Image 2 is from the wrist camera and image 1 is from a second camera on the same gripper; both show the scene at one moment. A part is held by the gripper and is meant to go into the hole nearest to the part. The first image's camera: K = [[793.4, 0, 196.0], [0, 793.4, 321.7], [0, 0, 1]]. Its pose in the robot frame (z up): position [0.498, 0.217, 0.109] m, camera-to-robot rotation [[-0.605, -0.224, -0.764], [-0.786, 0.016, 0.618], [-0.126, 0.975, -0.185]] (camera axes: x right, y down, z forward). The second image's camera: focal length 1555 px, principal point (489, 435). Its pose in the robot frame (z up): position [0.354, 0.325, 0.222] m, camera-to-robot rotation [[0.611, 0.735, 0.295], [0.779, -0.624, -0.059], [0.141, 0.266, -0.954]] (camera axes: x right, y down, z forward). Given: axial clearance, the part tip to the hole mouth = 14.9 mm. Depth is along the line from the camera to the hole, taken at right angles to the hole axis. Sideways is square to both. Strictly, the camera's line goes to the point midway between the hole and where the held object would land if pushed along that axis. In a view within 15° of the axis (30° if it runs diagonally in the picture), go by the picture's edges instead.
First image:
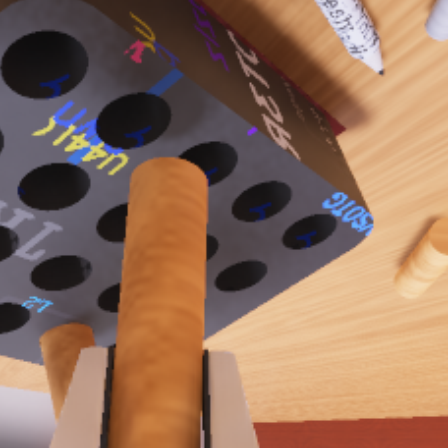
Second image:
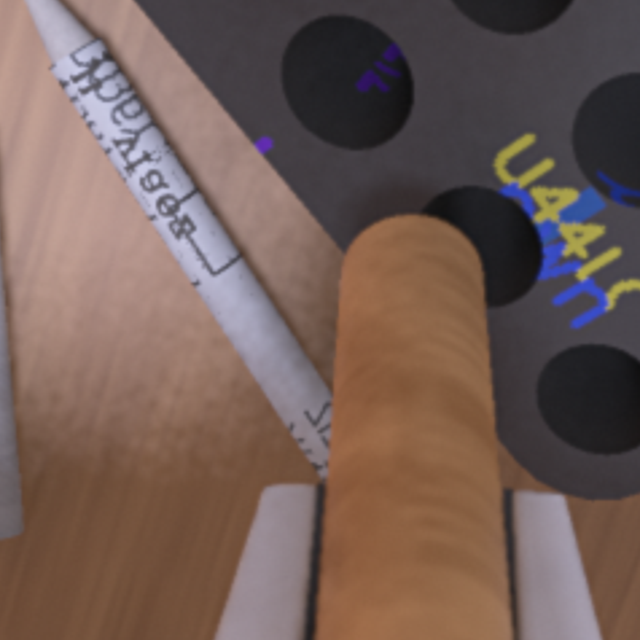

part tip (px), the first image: (169, 183)
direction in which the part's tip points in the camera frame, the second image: [-0.04, -0.57, 0.82]
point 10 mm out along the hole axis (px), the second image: (455, 286)
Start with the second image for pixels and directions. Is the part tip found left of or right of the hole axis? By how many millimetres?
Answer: 4.6 mm left
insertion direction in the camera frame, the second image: [0.25, -0.53, 0.81]
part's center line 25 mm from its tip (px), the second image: (412, 406)
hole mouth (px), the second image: (478, 248)
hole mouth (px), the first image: (133, 122)
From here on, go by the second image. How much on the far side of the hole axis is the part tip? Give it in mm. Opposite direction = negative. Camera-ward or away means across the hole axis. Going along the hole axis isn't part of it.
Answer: -0.9
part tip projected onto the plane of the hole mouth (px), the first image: (151, 128)
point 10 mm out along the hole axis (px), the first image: (145, 158)
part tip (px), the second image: (411, 278)
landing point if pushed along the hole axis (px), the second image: (448, 221)
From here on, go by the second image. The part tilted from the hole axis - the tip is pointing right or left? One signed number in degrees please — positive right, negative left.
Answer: -16
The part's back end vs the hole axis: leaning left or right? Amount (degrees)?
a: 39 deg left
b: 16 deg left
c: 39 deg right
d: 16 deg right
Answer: d
